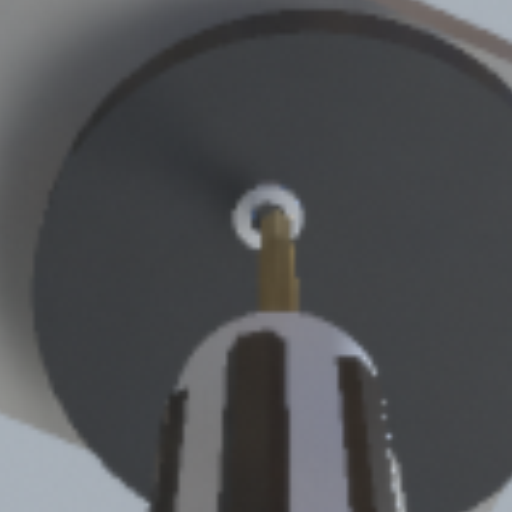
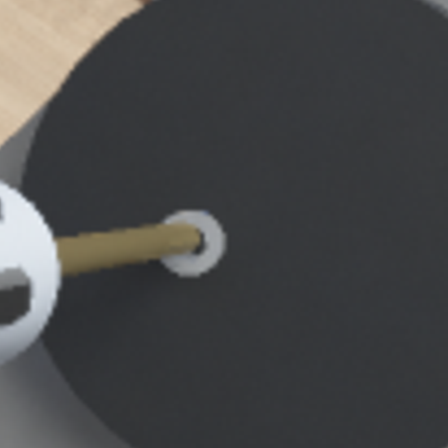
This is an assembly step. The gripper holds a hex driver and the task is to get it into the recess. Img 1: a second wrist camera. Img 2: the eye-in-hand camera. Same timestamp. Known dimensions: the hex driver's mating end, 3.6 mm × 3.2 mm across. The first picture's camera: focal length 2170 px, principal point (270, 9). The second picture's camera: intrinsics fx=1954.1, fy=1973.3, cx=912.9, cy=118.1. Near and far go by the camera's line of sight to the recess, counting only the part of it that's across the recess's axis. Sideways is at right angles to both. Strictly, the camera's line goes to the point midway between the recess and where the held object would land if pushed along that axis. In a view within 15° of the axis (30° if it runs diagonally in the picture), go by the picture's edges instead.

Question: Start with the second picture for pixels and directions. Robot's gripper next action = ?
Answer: Swing the hex driver's rear end 6 degrees toward the bottom of the picture and 4 degrees to the near side, pivoting on its tip. Shift the hex driver 0.001 m toward the bottom of the picture and 0.001 m to the far side. Then push it straight in.
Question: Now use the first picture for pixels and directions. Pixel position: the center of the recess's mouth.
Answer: (267, 218)
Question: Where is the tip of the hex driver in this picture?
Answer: (276, 225)
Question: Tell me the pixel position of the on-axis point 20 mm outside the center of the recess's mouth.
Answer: (263, 298)
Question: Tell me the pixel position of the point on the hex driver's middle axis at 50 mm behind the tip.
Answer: (278, 397)
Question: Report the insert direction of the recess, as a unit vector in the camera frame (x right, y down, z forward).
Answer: [0.02, -0.30, 0.95]
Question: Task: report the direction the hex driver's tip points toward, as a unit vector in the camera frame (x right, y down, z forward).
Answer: [0.00, -0.19, 0.98]
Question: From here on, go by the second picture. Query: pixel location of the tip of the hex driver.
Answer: (186, 237)
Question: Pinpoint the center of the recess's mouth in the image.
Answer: (188, 243)
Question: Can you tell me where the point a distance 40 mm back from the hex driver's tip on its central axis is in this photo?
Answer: (28, 262)
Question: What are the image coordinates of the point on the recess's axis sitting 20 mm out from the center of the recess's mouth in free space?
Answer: (138, 267)
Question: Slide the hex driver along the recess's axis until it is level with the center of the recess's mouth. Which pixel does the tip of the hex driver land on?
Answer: (191, 234)
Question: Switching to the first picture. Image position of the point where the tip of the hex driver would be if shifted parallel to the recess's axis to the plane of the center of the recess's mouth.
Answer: (277, 218)
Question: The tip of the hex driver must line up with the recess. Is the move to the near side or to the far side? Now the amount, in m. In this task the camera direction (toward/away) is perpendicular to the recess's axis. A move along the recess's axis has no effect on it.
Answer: 0.000 m
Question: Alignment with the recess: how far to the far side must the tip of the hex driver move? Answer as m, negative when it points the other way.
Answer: 0.000
